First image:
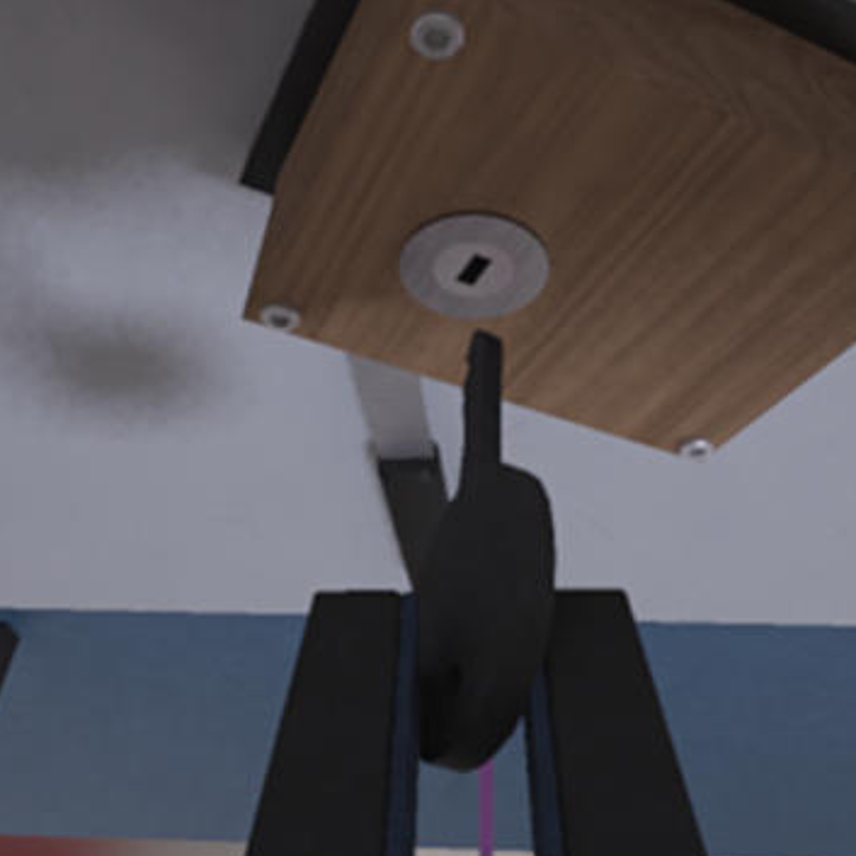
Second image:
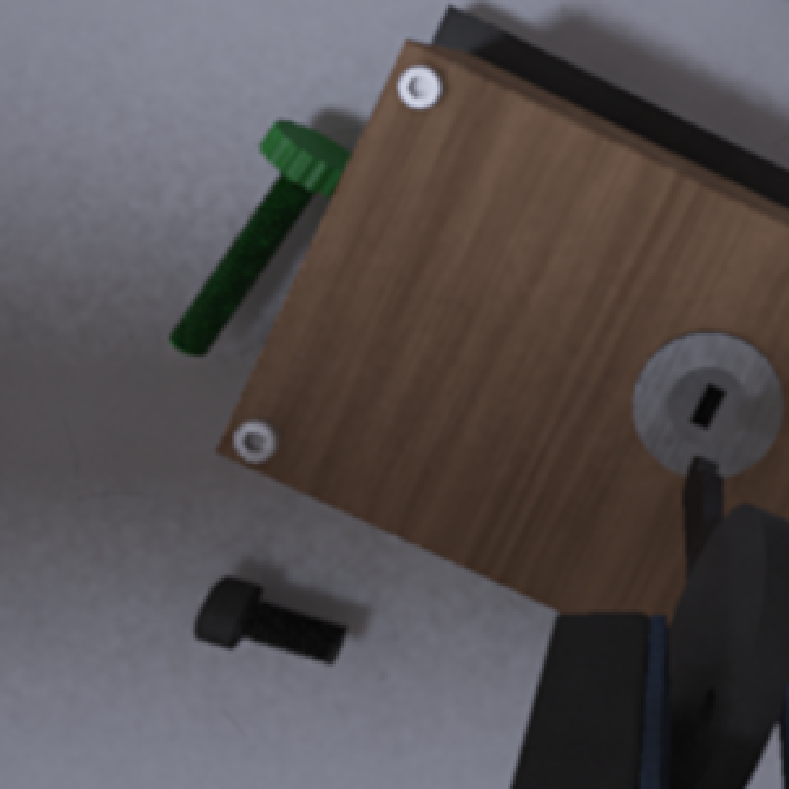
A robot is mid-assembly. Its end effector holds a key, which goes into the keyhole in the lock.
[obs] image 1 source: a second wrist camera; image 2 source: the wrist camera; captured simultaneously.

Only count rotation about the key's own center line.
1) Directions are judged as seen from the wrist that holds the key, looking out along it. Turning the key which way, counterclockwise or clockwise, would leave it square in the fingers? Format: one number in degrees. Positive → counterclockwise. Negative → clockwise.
26
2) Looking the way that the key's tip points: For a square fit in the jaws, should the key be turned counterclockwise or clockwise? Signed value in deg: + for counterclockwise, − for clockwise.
26
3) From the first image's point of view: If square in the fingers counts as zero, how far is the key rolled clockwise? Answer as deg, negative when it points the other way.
26
